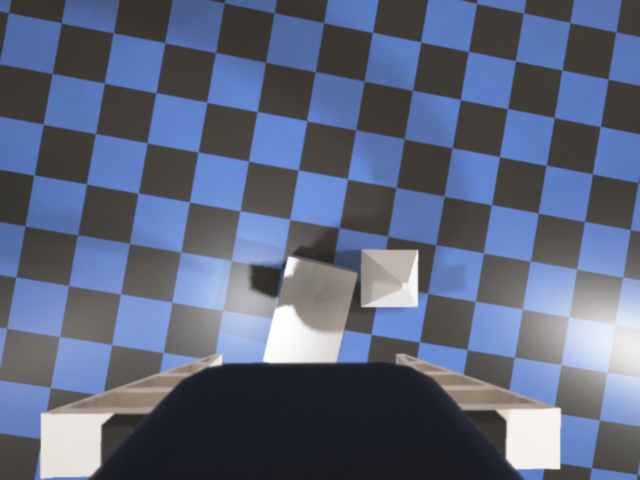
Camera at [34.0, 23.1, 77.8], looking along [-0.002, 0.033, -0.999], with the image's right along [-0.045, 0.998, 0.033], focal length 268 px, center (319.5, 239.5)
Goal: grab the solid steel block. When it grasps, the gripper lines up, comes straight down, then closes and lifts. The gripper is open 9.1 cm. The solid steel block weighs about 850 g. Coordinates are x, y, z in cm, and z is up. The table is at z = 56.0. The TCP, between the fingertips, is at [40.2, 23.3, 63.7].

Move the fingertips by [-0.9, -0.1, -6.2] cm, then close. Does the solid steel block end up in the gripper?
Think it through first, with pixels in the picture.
Open fingertips: [249, 311] and [369, 311]
Their height above the table: 1.5 cm
Way in: clear.
The fingers overlap it by 1.4 cm from their tips.
Width at the pads: 5.3 cm
Once gripped, the pads press on it about 15° from head-on.
Weight: about 850 g
Center of mass: [310, 311], 0.0 cm horizontally from the middle of where it's gripped
The pads can hold that.
Answer: Yes.

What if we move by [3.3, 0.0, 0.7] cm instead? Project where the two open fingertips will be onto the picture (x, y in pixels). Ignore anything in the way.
[214, 433] and [397, 430]

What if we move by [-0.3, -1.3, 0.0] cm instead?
[195, 353] and [371, 352]

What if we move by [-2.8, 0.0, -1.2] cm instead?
[230, 300] and [391, 300]

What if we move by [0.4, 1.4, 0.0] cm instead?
[248, 368] and [421, 367]
